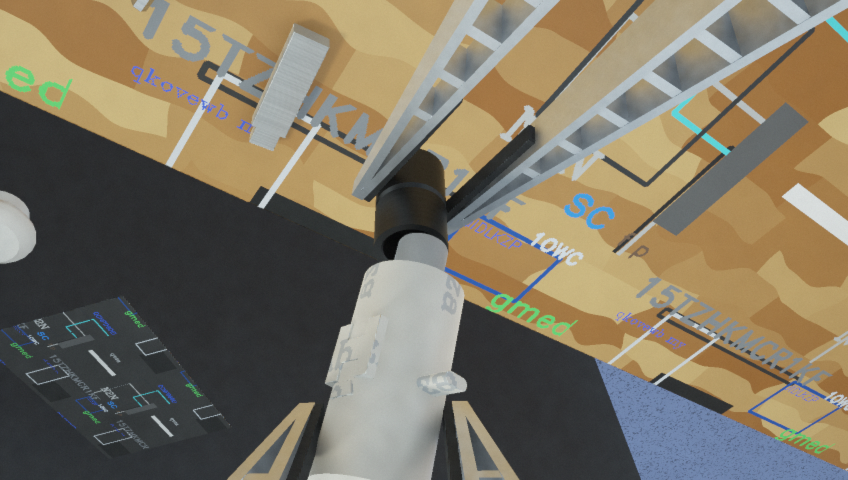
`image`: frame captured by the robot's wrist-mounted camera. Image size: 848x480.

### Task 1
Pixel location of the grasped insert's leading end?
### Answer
(423, 247)

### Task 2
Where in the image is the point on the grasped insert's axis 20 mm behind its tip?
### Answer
(401, 340)

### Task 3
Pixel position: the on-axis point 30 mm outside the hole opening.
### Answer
(411, 384)

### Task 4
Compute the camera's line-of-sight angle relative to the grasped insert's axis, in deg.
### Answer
57.2

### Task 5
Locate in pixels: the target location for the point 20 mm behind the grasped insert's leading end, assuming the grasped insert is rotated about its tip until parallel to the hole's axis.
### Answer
(425, 332)

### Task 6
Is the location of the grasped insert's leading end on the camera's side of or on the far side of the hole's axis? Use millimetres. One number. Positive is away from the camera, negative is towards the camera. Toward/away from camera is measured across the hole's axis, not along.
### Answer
-2.5

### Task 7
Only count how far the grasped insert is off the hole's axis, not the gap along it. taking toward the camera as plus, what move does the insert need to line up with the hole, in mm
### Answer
-2.5 mm

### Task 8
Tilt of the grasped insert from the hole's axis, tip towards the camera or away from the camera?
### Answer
towards

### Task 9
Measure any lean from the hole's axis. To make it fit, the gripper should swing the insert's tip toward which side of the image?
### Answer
Left

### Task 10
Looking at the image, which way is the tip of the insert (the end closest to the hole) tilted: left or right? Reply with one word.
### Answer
right
